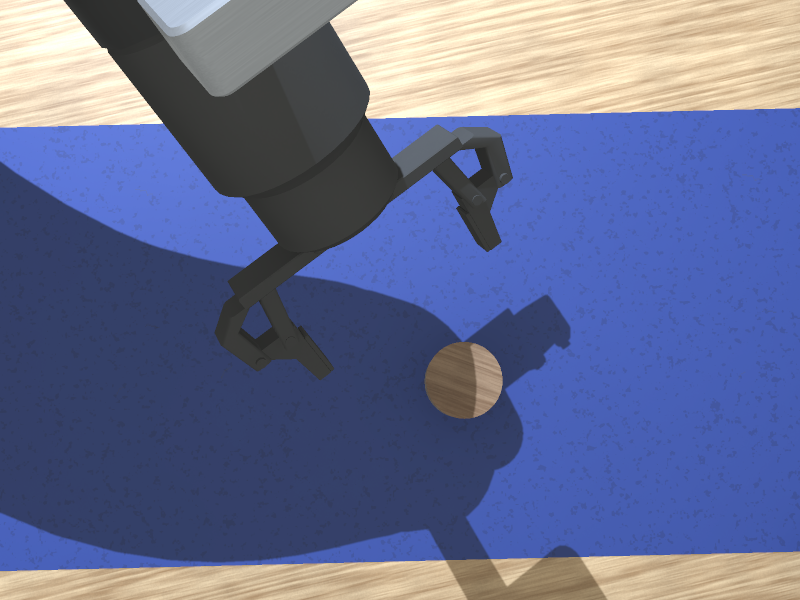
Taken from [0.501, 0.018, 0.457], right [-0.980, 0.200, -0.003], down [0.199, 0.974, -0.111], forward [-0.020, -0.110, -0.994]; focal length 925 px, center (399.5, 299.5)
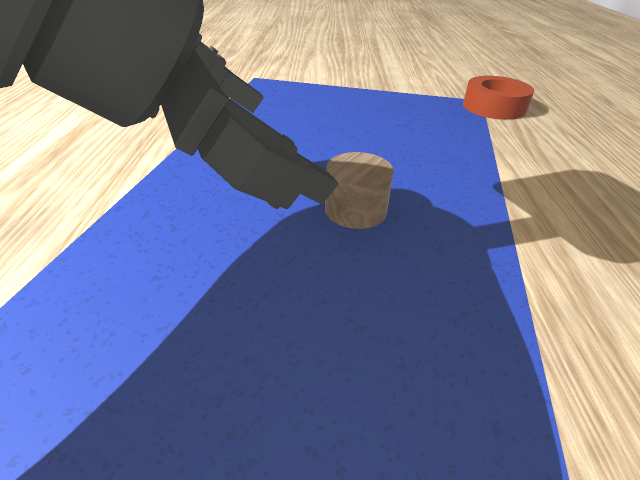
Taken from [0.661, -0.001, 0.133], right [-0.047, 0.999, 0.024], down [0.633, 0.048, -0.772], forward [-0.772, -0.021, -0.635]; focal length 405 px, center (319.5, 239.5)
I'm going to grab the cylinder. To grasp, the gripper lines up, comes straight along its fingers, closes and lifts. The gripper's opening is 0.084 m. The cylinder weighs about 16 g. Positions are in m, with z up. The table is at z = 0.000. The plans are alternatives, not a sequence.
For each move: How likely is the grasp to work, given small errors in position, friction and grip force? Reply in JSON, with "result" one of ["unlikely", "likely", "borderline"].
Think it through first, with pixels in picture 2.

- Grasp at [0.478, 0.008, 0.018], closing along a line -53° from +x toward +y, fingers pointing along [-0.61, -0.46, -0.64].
Open fingertips: [280, 215] and [406, 169]
Their height above the table: 0.018 m
Way in: clear.
The fingers overlap it by 0.017 m from their tips.
Width at the pads: 0.034 m
Once gripped, the pads press on it about 5° from head-on.
Weight: about 16 g
Center of mass: [357, 189]
The pads can hold that.
Answer: {"result": "likely"}

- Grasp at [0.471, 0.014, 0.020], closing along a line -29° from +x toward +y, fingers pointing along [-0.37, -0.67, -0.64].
Open fingertips: [319, 217] and [391, 149]
Their height above the table: 0.020 m
Way in: clear.
The fingers overlap it by 0.017 m from their tips.
Width at the pads: 0.035 m
Once gripped, the pads press on it head-on.
Weight: about 16 g
Center of mass: [357, 189]
The pads can hold that.
Answer: {"result": "likely"}

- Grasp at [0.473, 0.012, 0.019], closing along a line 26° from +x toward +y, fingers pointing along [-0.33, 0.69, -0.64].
Open fingertips: [324, 150] and [396, 228]
Their height above the table: 0.019 m
Way in: clear.
The fingers overlap it by 0.017 m from their tips.
Width at the pads: 0.034 m
Once gripped, the pads press on it head-on.
Weight: about 16 g
Center of mass: [357, 189]
The pads can hold that.
Answer: {"result": "likely"}

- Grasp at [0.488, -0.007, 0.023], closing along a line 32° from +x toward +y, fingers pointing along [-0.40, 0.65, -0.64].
Open fingertips: [284, 156] and [366, 238]
Their height above the table: 0.023 m
Way in: clear.
Between the pads: nothing. They close 0.008 m short of it.
Answer: {"result": "unlikely"}

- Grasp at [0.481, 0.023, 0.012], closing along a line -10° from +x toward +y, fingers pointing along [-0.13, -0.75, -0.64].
Open fingertips: [364, 253] and [383, 165]
Their height above the table: 0.012 m
Way in: clear.
The fingers overlap it by 0.013 m from their tips.
They meet a corner or a slope.
That's too steep for friction to hold.
Answer: {"result": "unlikely"}
